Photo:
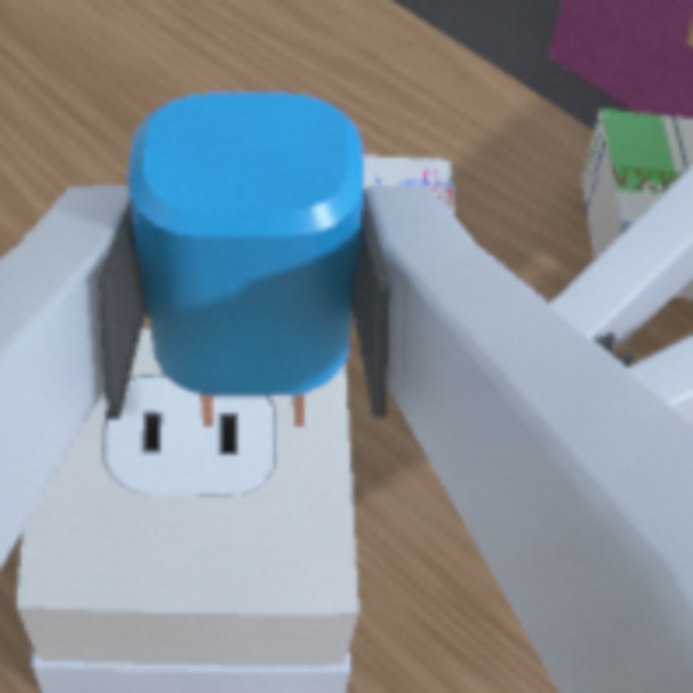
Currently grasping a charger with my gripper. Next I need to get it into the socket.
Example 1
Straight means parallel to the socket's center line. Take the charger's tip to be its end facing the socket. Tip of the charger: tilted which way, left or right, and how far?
3° to the right
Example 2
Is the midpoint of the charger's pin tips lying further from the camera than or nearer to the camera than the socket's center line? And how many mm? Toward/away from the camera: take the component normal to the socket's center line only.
nearer, 12.0 mm
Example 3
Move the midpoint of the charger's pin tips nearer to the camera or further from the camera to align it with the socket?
further
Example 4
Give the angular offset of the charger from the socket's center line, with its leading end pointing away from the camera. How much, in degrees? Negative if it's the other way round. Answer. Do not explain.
0
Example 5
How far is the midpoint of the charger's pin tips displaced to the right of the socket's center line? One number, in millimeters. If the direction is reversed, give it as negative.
9.8
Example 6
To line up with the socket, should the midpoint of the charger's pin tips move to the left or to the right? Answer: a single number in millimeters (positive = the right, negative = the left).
-9.8
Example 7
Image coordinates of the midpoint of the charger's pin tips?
(253, 408)
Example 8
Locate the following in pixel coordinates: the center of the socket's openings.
(189, 433)
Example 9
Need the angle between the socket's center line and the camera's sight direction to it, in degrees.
29°
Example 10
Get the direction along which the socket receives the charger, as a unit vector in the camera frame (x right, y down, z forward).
[-0.10, 0.65, 0.76]
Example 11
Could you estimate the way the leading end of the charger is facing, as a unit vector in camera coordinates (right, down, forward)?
[-0.06, 0.65, 0.76]
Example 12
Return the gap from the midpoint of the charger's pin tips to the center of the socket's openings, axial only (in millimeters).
28.9 mm
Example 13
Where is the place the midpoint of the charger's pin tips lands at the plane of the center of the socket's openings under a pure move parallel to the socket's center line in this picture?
(249, 498)
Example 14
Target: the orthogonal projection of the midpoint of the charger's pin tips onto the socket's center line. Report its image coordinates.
(186, 337)
